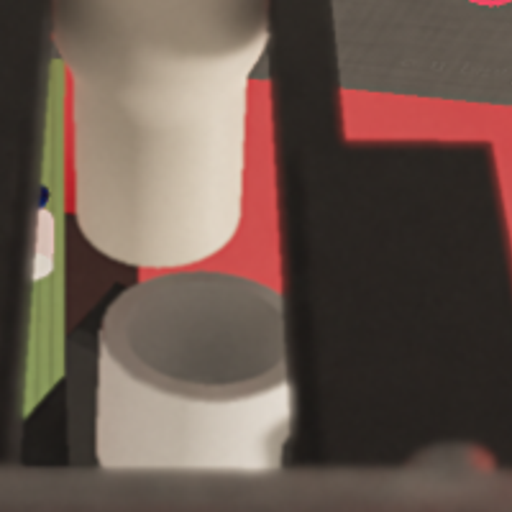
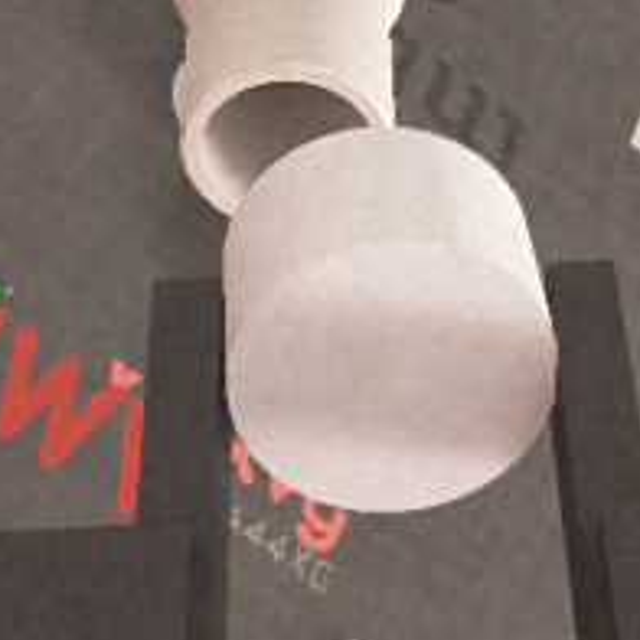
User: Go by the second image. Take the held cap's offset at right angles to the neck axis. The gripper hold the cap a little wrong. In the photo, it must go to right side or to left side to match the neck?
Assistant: Left side
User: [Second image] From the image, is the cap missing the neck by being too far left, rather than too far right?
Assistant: No
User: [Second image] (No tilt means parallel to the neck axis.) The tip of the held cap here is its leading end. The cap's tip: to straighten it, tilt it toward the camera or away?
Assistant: Toward, by 10°.
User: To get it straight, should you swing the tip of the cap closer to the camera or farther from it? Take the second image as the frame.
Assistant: closer
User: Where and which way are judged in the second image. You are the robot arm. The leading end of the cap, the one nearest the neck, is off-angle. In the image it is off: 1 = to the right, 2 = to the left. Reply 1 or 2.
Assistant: 2
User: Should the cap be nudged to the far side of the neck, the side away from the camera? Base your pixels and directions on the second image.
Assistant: Yes
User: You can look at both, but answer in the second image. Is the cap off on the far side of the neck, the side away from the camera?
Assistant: No
